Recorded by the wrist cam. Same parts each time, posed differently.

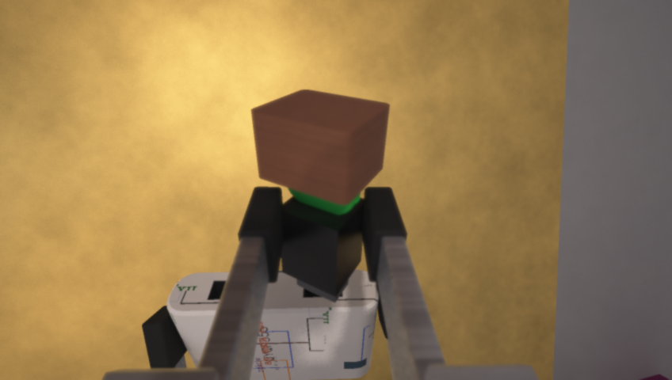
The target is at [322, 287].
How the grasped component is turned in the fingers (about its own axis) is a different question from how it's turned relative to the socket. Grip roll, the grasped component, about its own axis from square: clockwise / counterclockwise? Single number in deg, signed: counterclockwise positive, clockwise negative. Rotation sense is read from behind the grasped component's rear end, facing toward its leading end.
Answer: -31

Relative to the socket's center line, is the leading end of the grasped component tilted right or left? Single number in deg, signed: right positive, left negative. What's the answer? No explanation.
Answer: -1

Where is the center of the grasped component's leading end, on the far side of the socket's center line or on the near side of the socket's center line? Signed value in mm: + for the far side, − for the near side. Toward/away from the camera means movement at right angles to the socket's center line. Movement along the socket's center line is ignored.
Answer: -11.7

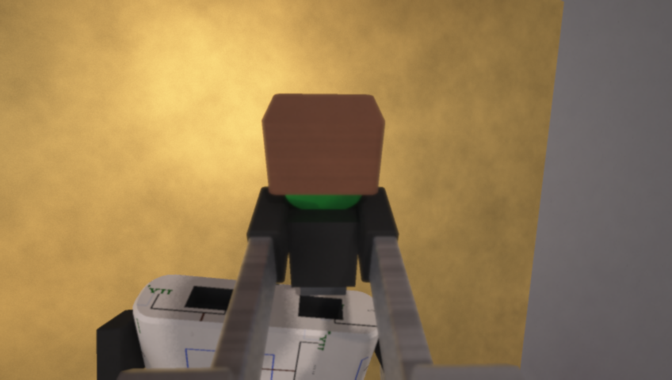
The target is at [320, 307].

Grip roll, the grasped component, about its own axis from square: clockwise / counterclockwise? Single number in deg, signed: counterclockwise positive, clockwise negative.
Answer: 0

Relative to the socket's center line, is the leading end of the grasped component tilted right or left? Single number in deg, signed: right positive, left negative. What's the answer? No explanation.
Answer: 8

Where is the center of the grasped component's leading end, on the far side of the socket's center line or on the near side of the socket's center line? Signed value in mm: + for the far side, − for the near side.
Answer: 2.6

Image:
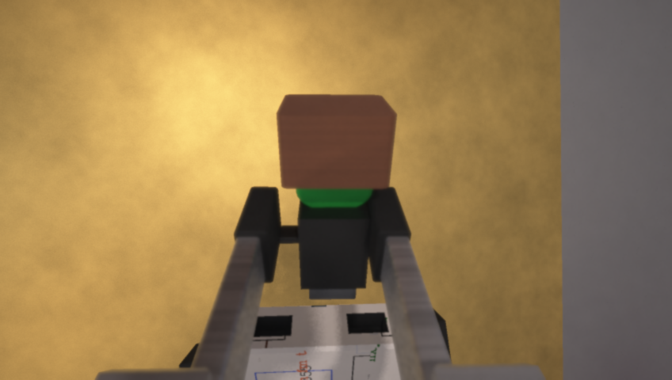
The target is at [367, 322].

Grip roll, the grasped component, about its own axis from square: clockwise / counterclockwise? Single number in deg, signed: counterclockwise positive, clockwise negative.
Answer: 0

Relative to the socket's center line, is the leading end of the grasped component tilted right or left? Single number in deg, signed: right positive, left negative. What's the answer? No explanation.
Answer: 0

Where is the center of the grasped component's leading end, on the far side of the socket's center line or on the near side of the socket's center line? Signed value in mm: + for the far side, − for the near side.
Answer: -6.9
